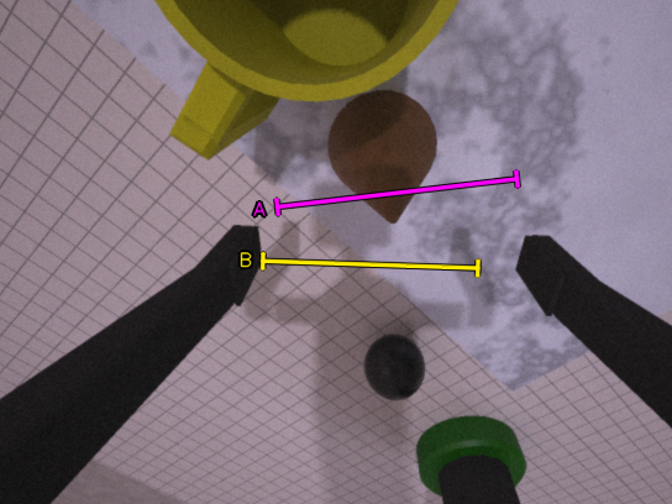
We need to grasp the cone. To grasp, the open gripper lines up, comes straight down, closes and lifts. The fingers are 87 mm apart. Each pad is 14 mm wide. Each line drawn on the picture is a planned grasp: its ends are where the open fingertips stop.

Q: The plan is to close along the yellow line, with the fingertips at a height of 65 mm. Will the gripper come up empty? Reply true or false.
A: true
